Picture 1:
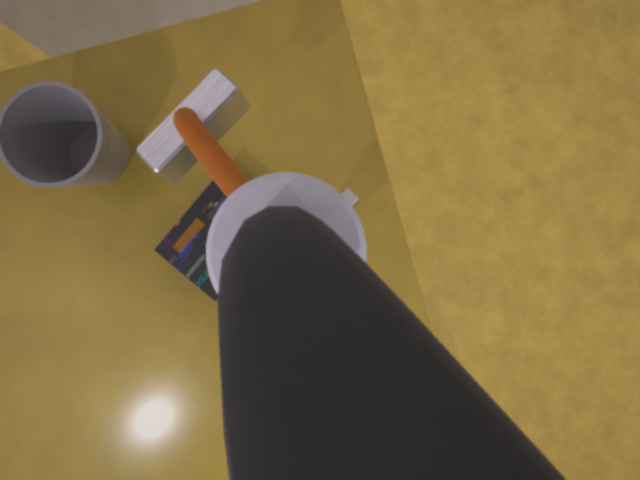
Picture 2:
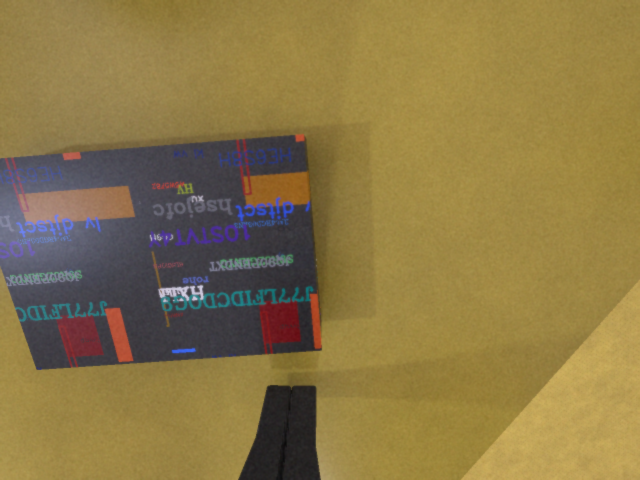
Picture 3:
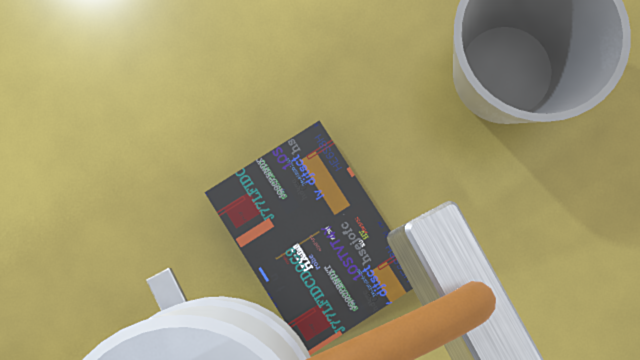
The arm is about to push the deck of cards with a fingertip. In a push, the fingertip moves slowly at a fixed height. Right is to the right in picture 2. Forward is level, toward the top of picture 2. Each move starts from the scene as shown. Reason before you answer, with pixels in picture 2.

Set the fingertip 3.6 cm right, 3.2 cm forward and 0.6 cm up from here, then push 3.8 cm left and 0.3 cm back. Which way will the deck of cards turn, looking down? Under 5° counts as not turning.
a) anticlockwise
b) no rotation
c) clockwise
Center of mass: (171, 254)
Path: (390, 332) to (282, 340)
Looking along the push, its line passes 3.4 cm left of the center of mass.
Pushing on the left turns it clockwise.
Answer: c

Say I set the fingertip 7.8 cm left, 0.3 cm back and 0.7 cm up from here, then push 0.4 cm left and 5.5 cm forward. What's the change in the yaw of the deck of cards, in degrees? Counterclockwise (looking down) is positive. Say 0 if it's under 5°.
Center of mass: (171, 254)
Path: (83, 418) to (39, 282)
Looking along the push, its line passes 4.3 cm left of the center of mass.
Pushing on the left turns it clockwise.
Answer: -26

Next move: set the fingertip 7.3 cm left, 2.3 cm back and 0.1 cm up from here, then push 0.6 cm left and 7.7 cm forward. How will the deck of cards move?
Center of mass: (171, 254)
Path: (113, 446) to (61, 270)
Looking along the push, its line passes 4.0 cm left of the center of mass.
Pushing on the left turns it clockwise.
Answer: It slides, and turns clockwise by about 30° (seen from above).
